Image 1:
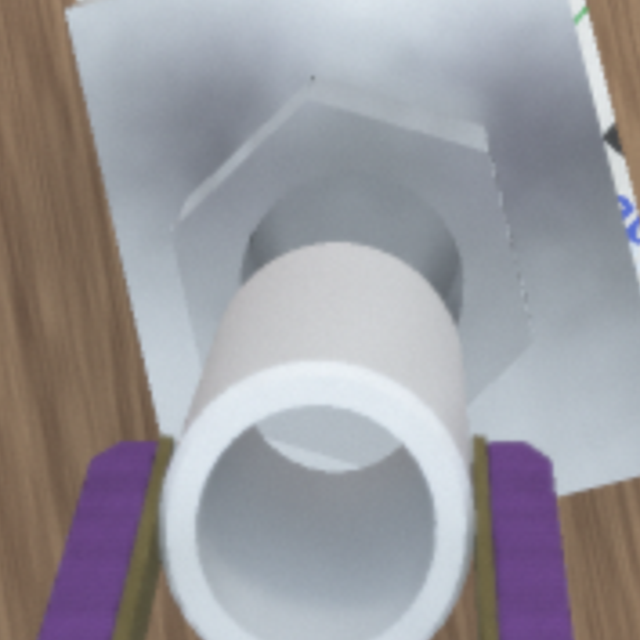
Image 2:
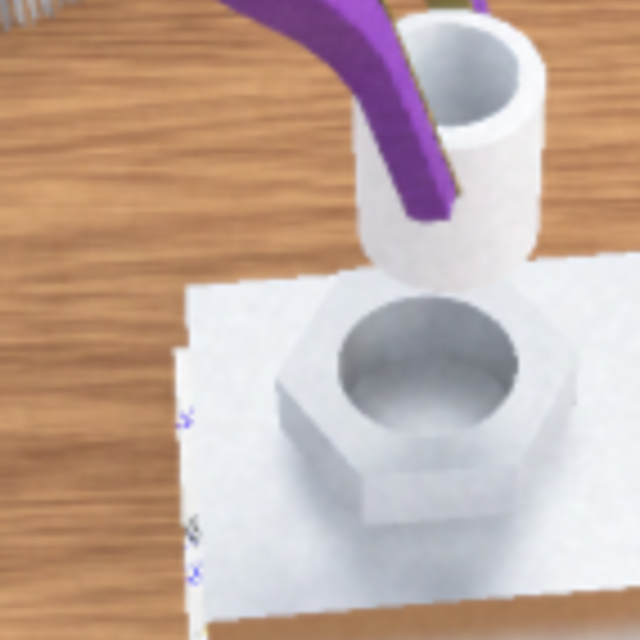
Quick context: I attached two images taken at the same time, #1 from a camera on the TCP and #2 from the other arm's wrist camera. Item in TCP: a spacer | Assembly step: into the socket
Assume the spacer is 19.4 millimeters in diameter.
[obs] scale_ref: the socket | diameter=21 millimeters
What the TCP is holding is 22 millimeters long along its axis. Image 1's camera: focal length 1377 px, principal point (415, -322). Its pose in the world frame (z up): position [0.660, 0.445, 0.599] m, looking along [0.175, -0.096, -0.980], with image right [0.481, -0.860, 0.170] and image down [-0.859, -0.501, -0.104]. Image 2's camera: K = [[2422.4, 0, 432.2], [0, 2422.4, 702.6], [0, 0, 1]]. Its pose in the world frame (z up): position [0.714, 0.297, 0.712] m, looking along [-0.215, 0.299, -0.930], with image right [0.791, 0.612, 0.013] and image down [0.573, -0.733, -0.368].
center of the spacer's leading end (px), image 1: (336, 372)
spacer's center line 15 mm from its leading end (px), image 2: (448, 122)
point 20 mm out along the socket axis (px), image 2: (426, 246)
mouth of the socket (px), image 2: (427, 364)
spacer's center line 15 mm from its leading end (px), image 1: (323, 473)
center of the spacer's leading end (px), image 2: (448, 224)
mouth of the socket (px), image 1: (351, 286)
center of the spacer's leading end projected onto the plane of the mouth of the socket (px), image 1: (351, 260)
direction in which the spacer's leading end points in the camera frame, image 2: [0.00, 0.52, 0.85]
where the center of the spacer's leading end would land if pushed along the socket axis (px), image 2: (447, 366)
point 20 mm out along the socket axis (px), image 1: (339, 382)
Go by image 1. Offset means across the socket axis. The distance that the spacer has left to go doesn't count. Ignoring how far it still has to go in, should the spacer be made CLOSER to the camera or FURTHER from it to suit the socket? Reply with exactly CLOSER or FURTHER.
FURTHER
